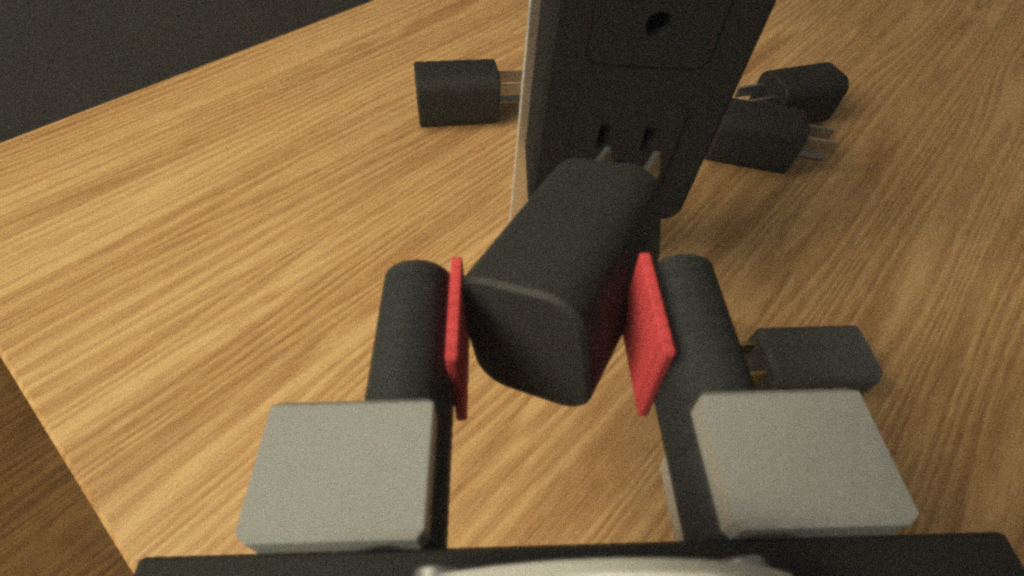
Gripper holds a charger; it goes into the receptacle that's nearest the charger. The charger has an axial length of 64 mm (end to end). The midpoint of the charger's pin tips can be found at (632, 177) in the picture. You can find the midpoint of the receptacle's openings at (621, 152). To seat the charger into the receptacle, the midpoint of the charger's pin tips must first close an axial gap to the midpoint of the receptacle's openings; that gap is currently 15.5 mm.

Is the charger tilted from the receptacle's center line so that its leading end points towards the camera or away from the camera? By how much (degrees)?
Away, 17°

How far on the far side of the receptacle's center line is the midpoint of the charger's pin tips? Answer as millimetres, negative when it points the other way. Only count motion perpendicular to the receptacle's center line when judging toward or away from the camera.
-4.4

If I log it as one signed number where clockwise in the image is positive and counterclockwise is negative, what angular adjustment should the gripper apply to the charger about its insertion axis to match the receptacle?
16°

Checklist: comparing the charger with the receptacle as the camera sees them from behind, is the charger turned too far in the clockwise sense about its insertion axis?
No
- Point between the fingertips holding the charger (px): (547, 291)
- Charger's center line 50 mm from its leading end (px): (552, 300)
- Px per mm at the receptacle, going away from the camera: 2.7
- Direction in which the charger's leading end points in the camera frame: [0.47, -0.64, 0.61]
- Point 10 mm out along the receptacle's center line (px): (626, 176)
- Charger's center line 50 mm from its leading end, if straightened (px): (669, 341)
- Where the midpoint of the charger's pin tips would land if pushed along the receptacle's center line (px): (624, 139)
